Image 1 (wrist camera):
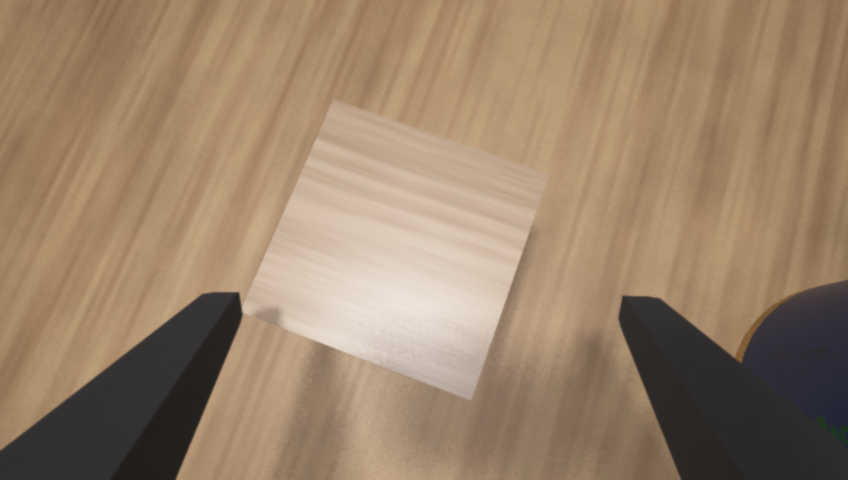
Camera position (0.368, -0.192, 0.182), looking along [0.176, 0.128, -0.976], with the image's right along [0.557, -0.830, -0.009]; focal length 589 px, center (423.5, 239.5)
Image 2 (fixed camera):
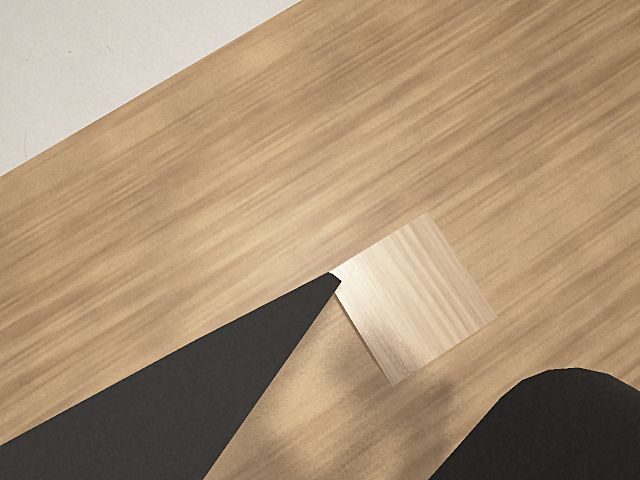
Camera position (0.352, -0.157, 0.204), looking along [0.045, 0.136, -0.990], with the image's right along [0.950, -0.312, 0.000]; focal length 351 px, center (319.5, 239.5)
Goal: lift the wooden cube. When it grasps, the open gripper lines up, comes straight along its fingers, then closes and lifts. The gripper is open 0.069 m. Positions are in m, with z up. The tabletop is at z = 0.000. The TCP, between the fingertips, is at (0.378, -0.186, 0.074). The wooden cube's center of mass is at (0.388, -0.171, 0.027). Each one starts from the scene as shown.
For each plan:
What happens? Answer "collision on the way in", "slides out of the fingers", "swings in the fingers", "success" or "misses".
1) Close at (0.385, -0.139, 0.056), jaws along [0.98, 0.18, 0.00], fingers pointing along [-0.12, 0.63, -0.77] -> misses
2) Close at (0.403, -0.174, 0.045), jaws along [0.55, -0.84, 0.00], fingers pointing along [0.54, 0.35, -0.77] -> collision on the way in
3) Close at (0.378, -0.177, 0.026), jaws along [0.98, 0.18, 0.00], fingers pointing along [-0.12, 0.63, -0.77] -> collision on the way in
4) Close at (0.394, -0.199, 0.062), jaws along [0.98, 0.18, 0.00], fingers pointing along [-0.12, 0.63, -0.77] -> misses
